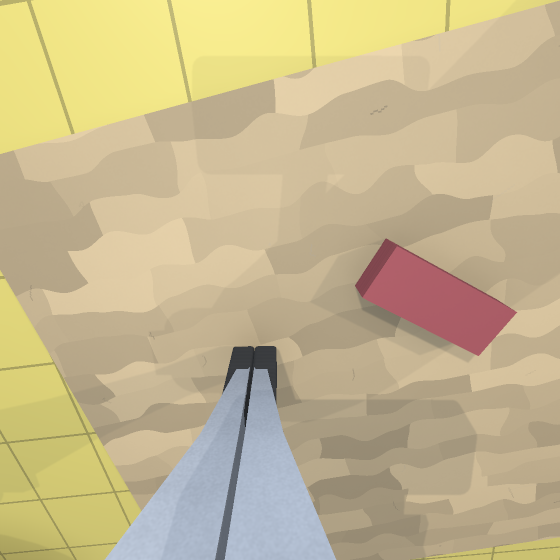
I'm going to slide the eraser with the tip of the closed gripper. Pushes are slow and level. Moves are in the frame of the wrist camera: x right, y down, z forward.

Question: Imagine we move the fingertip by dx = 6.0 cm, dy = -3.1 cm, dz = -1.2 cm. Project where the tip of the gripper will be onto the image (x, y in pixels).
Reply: (413, 281)

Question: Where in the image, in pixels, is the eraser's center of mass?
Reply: (433, 298)

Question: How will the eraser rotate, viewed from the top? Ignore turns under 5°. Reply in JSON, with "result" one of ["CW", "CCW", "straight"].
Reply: {"result": "CW"}
